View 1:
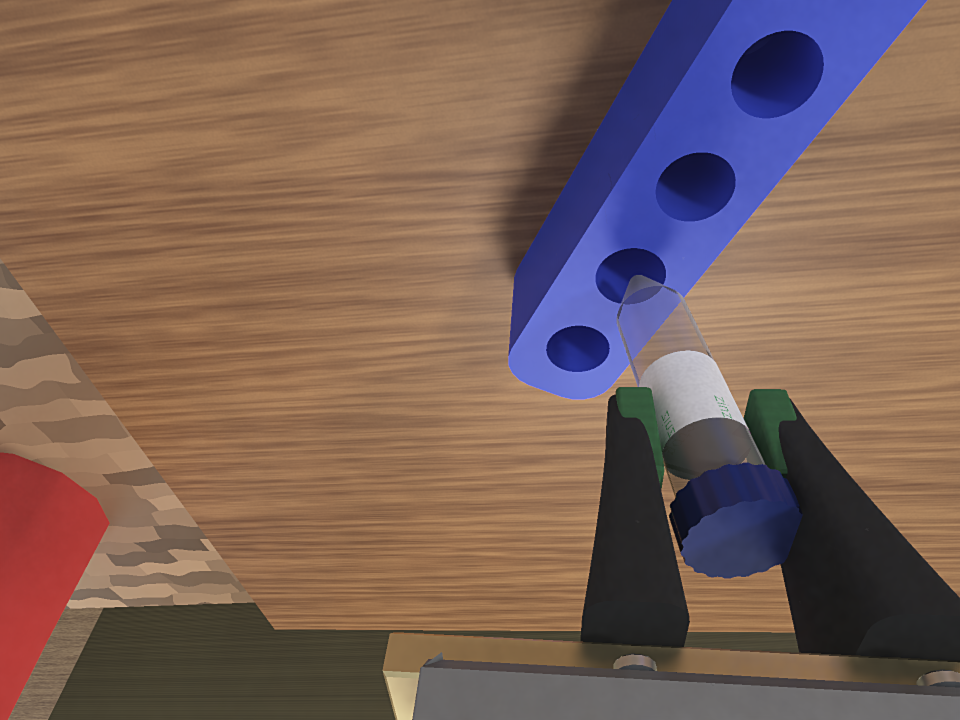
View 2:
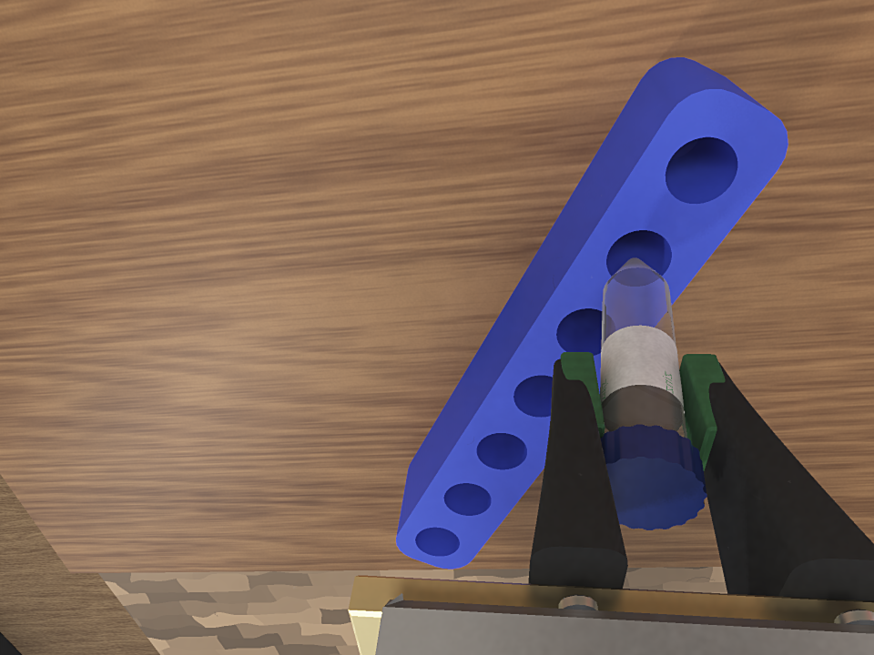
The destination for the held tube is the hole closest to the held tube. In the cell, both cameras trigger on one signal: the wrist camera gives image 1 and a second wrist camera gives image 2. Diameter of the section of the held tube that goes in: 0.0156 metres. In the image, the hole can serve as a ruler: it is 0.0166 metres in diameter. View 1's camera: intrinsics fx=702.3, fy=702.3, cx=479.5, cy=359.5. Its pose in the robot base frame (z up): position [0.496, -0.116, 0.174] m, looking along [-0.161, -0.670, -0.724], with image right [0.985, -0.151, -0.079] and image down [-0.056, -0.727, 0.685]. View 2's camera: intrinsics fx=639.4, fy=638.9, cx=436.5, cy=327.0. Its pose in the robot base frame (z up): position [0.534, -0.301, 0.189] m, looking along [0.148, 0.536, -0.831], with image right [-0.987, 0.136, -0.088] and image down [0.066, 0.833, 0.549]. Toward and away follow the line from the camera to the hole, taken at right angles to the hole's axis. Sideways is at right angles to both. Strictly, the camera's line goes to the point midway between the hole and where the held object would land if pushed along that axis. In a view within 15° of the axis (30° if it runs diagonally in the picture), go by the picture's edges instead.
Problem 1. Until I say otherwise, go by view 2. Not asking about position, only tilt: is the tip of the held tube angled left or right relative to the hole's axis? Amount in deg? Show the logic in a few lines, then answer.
Tip at [634, 264]
50 mm back along its center line: [640, 397]
If it were straight, that would be at [677, 384]
The difference has a component of 39.5 px left
At about 5.3 px/mm, that's 39.5 / 5.3 = 7.5 mm
Its rear end leans asin(7.5 / 50) = 9° that way, so its tip points right
Final answer: Right, 9°
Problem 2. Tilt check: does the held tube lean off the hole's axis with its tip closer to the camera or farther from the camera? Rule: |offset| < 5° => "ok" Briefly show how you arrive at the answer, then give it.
If it were straight, the held tube would be seen about 30° from end-on
It's seen about 32° from end-on
Its rear end leans 32 - 30 = 2° farther from the camera, so its tip points closer to the camera
Final answer: ok
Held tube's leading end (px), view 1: [637, 281]
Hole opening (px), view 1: [630, 277]
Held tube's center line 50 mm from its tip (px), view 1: [698, 430]
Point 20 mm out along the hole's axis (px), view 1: [637, 332]
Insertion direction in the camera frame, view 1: [0.08, -0.68, 0.72]
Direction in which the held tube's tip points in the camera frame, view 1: [-0.04, -0.62, 0.78]
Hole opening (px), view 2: [638, 259]
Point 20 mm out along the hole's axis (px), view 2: [653, 298]
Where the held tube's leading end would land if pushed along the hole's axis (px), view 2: [632, 260]
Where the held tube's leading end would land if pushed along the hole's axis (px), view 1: [636, 276]
